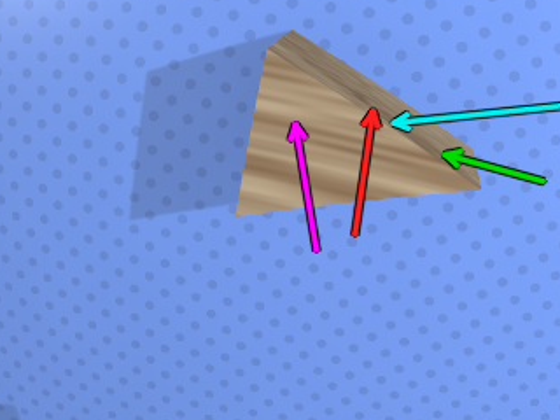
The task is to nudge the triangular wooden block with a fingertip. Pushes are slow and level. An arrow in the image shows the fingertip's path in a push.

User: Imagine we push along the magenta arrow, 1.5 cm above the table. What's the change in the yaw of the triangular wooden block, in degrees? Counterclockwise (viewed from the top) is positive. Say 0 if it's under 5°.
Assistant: -36
